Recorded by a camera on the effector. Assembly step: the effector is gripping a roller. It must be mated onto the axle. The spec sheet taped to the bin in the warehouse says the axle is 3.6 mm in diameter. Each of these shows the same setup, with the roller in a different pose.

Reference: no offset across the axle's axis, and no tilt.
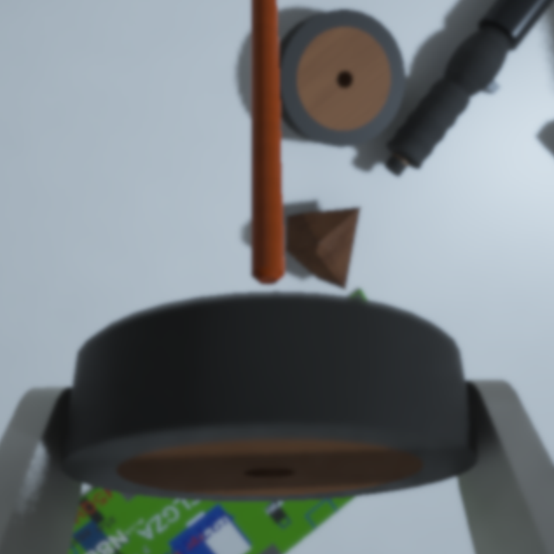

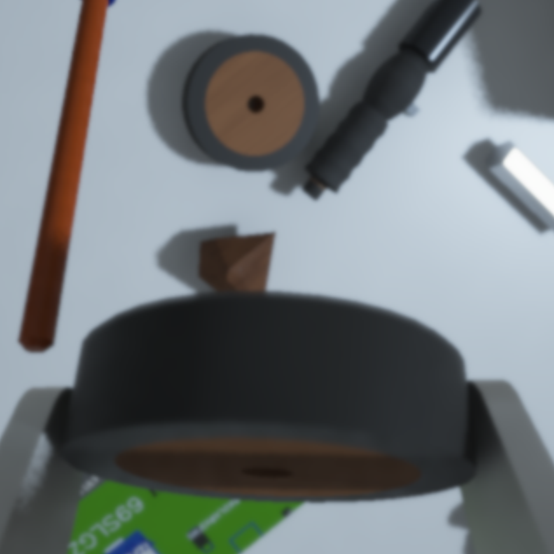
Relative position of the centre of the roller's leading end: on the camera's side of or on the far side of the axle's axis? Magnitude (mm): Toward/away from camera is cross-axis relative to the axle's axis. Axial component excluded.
camera's side, 6.3 mm
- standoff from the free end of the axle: 2.6 mm

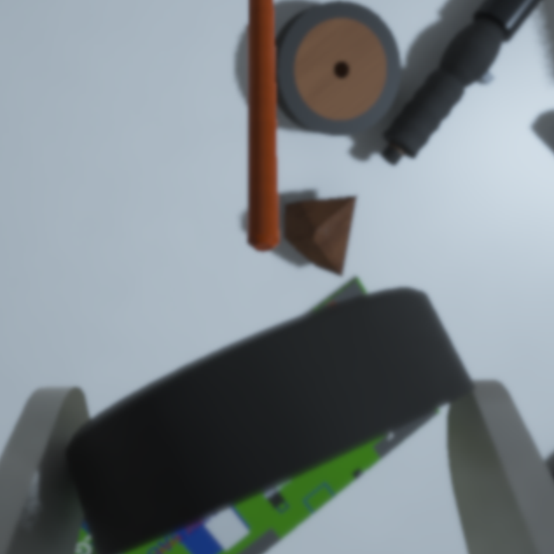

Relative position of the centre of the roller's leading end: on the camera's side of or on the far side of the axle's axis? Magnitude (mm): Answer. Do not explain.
camera's side, 1.7 mm

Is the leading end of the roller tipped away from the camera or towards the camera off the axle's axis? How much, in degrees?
towards, 10°
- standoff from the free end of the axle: 13.9 mm

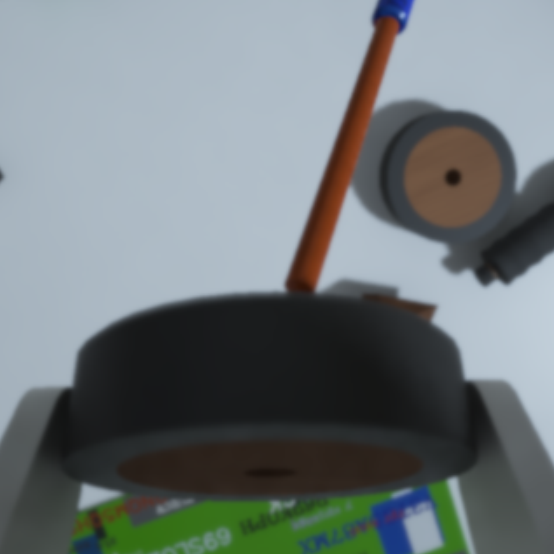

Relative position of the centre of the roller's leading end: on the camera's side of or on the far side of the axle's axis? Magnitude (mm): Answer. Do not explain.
camera's side, 2.5 mm

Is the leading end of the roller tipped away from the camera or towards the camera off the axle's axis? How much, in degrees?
towards, 6°
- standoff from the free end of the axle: 9.9 mm

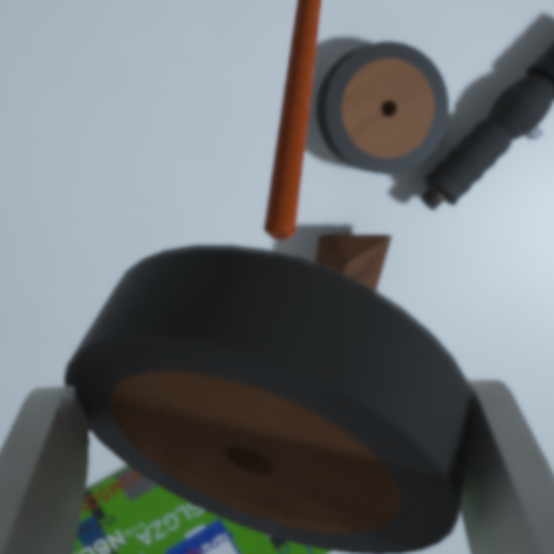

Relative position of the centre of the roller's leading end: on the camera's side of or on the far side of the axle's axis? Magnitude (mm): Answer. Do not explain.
far side, 0.8 mm

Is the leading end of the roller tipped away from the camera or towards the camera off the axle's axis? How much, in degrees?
away, 7°
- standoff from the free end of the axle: 14.6 mm

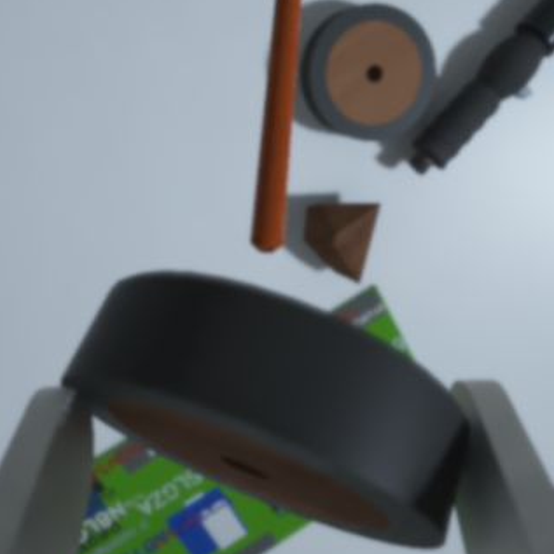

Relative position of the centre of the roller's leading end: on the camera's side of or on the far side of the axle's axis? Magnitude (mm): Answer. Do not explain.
far side, 0.7 mm

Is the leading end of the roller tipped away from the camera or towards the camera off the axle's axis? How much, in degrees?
towards, 1°
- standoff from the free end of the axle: 12.2 mm
